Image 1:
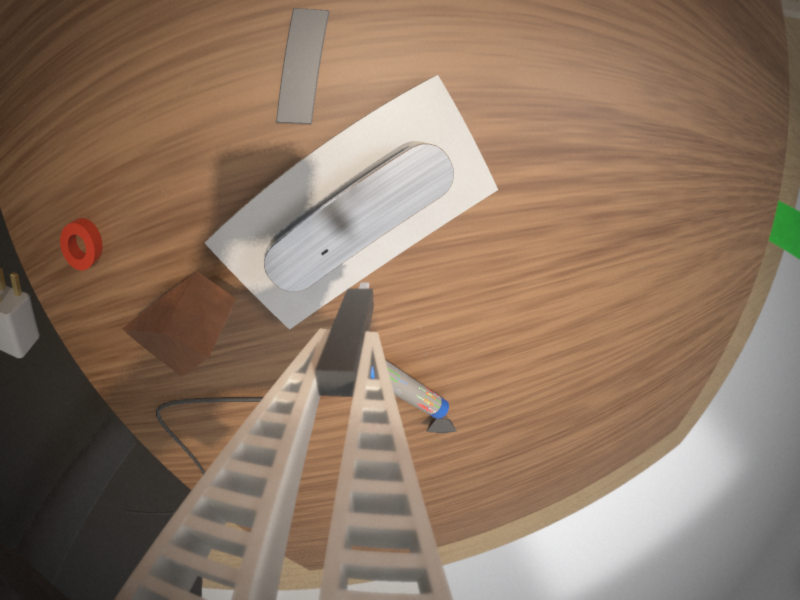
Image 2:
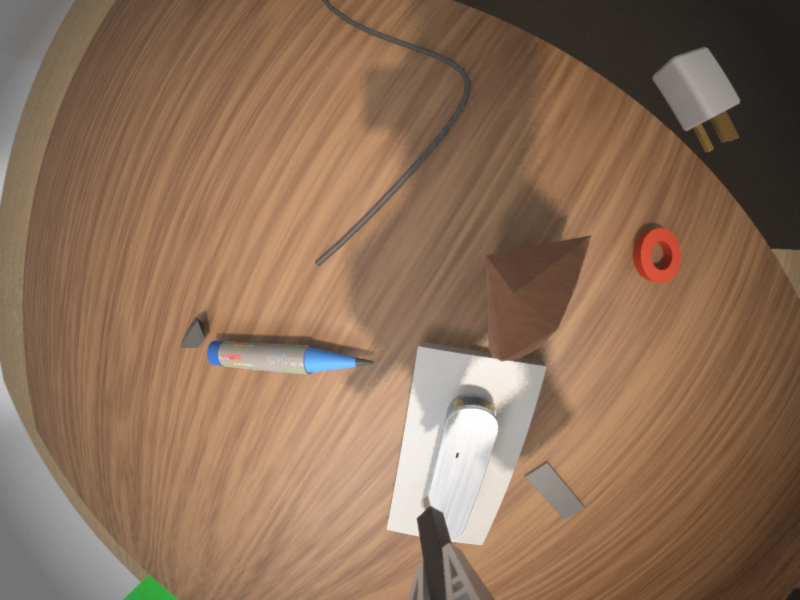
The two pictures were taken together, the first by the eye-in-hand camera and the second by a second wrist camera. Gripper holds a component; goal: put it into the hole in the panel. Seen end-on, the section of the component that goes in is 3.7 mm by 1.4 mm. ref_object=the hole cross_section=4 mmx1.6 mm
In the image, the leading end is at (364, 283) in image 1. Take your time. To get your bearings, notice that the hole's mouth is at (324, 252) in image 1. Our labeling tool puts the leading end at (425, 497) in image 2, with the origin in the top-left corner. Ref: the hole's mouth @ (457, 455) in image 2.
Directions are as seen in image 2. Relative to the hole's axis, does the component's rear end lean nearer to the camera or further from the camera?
Nearer

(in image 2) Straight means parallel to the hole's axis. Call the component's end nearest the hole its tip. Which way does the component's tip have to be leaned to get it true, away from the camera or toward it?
Toward

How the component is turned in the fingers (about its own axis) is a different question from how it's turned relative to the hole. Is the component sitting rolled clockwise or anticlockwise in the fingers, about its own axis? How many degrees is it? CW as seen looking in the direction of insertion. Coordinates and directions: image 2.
Can't tell exactly from this view: probably between 17° clockwise and 14° anticlockwise. I'd look again from closer, or from another side.

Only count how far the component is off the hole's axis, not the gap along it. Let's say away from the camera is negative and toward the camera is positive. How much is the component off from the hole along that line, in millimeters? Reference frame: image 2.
-9.3 mm

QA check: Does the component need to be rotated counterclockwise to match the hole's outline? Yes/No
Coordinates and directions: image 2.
Yes

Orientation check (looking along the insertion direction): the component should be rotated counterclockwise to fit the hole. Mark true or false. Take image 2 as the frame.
True

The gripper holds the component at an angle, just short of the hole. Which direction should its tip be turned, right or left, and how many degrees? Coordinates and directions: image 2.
Right, 13 degrees

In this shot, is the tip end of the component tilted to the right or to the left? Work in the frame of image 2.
It's tilted to the left.

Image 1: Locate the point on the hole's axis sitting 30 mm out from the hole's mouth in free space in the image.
(326, 282)

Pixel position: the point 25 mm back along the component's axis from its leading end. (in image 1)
(356, 311)

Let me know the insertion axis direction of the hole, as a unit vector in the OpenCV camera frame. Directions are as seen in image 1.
[-0.21, -0.50, 0.84]

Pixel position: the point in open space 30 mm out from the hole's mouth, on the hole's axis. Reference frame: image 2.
(455, 491)

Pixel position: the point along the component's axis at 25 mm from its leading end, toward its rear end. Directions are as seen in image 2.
(433, 531)

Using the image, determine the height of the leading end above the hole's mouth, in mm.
26.1

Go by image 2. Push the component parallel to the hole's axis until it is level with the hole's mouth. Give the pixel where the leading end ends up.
(431, 466)

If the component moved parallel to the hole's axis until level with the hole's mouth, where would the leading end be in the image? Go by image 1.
(357, 257)
